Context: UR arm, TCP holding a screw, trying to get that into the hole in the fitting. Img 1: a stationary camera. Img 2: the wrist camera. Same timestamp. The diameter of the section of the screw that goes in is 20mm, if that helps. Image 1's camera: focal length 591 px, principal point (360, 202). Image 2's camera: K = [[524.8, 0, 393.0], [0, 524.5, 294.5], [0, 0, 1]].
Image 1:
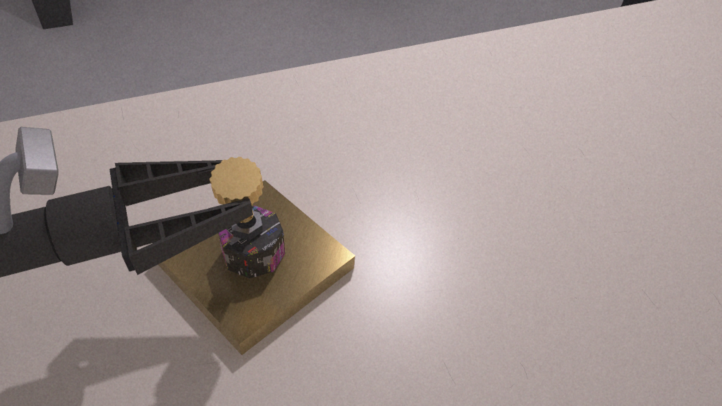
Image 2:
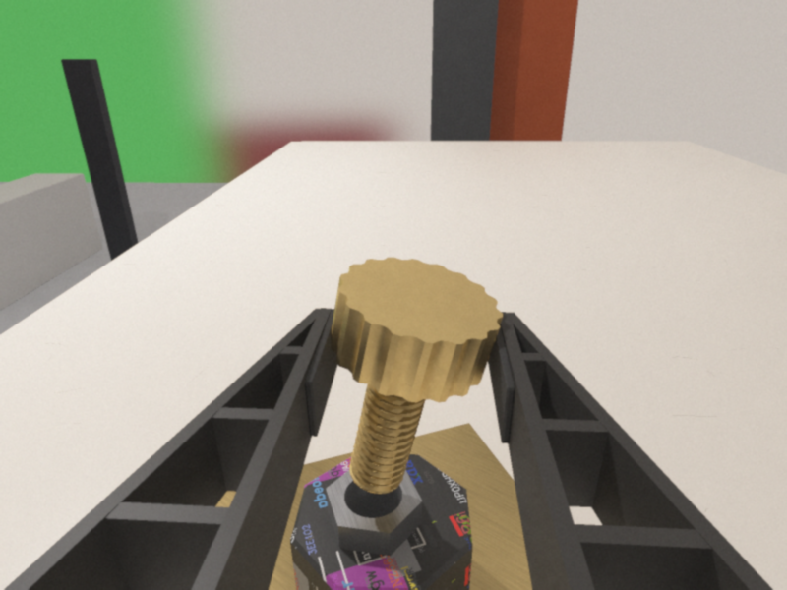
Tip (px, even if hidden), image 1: (244, 214)
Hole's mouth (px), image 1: (246, 221)
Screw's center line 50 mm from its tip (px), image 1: (238, 190)
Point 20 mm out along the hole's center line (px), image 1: (244, 208)
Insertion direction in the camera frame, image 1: [-0.05, 0.67, 0.74]
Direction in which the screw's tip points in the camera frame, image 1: [-0.07, 0.49, 0.87]
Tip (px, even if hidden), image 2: (376, 472)
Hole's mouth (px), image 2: (373, 494)
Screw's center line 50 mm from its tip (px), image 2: (404, 359)
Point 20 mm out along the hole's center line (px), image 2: (371, 452)
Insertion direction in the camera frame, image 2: [0.01, 0.91, 0.42]
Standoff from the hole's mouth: 12 mm
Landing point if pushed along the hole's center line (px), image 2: (376, 497)
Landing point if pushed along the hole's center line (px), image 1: (245, 222)
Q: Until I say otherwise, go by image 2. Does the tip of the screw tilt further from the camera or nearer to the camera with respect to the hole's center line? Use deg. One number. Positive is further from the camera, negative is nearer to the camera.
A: 5
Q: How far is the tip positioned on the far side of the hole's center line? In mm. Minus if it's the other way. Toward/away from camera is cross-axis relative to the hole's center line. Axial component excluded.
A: -2
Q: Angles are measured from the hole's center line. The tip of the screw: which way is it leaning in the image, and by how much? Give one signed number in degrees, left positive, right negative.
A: 11°
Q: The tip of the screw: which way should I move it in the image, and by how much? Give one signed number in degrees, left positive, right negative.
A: -11°
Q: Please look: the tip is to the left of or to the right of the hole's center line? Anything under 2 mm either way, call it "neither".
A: neither
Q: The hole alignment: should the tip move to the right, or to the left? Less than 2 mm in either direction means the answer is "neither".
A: neither
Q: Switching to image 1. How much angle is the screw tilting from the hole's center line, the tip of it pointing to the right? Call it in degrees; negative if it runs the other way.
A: 2
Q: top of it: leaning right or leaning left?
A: left
